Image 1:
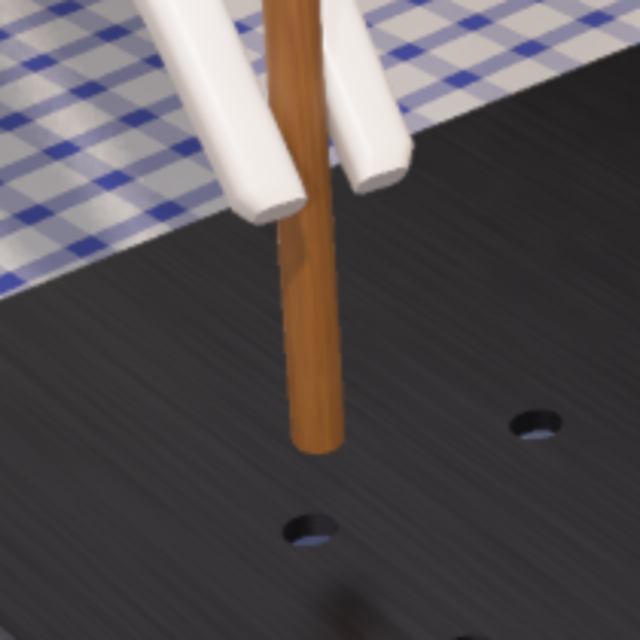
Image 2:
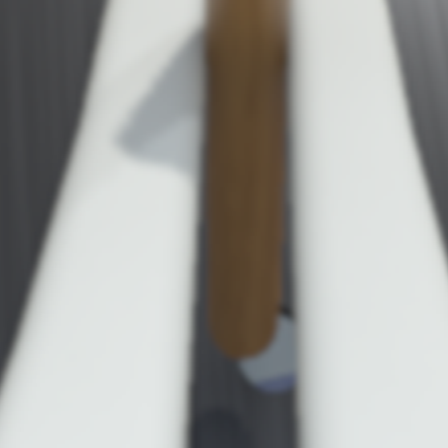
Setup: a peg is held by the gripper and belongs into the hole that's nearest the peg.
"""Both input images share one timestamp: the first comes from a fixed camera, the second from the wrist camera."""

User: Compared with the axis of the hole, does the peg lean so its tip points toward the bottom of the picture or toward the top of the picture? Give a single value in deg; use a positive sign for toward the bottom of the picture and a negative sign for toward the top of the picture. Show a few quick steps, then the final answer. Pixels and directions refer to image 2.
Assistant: Tip at [243, 323]
30 mm back along its center line: [246, 87]
If it were straight, that would be at [255, 175]
The difference has a component of 90.0 px toward the top of the picture
At about 19.81 px/mm, that's 90.0 / 19.81 = 4.5 mm
Its back end leans asin(4.5 / 30) = 9° that way, so its tip points toward the bottom of the picture
Answer: 9

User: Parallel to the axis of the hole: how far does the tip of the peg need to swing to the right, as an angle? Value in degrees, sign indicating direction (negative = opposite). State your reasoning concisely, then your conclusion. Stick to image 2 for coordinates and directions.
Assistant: Tip at [243, 323]
30 mm back along its center line: [246, 87]
If it were straight, that would be at [255, 175]
The difference has a component of 8.8 px to the left
At about 18.07 px/mm, that's 8.8 / 18.07 = 0.5 mm
Its back end leans asin(0.5 / 30) = 1° that way, so its tip points to the right
Answer: -1

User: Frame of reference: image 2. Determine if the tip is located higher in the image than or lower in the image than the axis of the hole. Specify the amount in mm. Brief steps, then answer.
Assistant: Tip at [243, 323], hole at [274, 347]
Gap along the axis ≈ 8.2 mm
Pushed straight in, it lands at [240, 356]
Its miss has a component of 8.6 px toward the bottom of the picture
Scale that way ≈ 17.31 px/mm
Offset = 8.6 / 17.31 = 0.5 mm
Answer: 0.5 mm lower
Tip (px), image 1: [318, 441]
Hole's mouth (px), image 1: [309, 529]
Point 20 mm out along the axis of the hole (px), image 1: [279, 337]
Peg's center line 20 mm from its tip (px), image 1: [307, 259]
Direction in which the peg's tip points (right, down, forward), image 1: [-0.05, 0.75, 0.66]
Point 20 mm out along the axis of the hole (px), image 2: [284, 262]
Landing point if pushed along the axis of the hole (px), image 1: [330, 518]
